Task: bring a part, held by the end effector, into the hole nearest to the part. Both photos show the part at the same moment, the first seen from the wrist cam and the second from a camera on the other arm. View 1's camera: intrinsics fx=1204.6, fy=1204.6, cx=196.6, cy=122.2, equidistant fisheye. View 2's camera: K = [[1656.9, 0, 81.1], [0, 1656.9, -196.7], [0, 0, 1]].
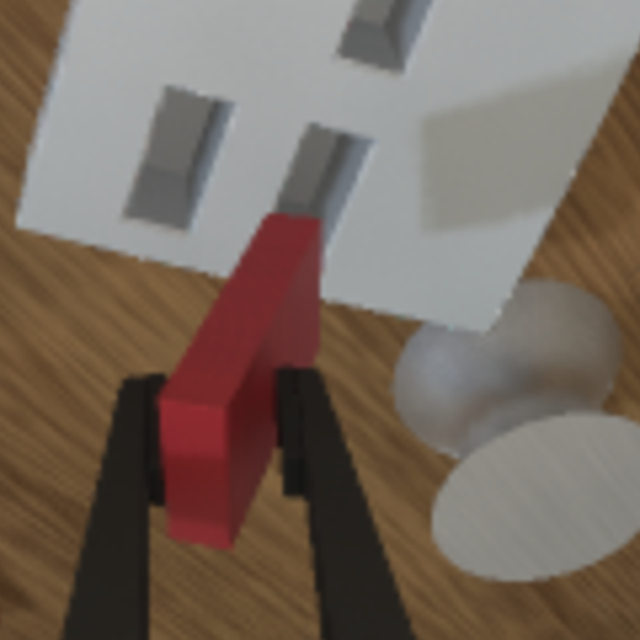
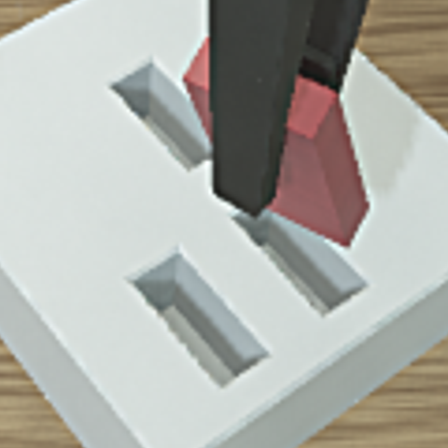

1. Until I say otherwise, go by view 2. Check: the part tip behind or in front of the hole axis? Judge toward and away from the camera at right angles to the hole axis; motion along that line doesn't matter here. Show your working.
View 2: tip at (300, 199), hole at (299, 248)
View 1: tip at (294, 280), hole at (315, 198)
Let g be the gap along the axis, d the offset away from view 2's camera, and s the offset to the right in view 2
s ≈ -1.3 mm
In view 2 it looks 6.6 mm out along the axis: 0.57 g + 0.82 d = 6.6
In view 1 it looks -4.5 mm across the axis (right is positive): 0.99 d + 0.17 s = -4.5
Solving: g = 17.8 mm, d = -4.3 mm
So: in front
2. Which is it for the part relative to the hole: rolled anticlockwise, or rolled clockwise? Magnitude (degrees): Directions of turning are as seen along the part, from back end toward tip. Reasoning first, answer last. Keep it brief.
Across its tip, its midline runs from (289, 220) to (311, 179)
Matched to the hole, that would run from (282, 215) to (318, 184)
So it's rolled about 20° anticlockwise
So: 20° anticlockwise
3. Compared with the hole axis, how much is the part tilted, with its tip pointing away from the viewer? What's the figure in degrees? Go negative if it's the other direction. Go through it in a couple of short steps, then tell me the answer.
Tip at (300, 199)
10 mm back along its center line: (290, 173)
If it were straight, that would be at (308, 157)
The difference has a component of 16.6 px toward the viewer
At about 5.77 px/mm, that's 16.6 / 5.77 = 2.9 mm
Its back end leans asin(2.9 / 10) = 17° that way, so its tip points away from the viewer
So: 17
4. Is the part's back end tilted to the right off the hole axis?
no
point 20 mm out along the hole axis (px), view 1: (332, 285)
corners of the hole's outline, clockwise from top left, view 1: (310, 126), (374, 143), (320, 265), (260, 251)
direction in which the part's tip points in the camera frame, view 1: [0.32, -0.40, 0.86]
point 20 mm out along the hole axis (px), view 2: (315, 169)
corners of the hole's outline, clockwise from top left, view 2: (232, 214), (276, 186), (369, 282), (324, 313)
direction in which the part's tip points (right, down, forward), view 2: [0.24, 0.56, 0.80]
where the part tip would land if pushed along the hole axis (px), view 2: (286, 270)
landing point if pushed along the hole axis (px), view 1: (283, 201)
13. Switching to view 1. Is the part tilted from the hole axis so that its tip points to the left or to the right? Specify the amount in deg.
19° right
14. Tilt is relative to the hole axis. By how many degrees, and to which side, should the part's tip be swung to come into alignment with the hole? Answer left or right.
19 degrees, left
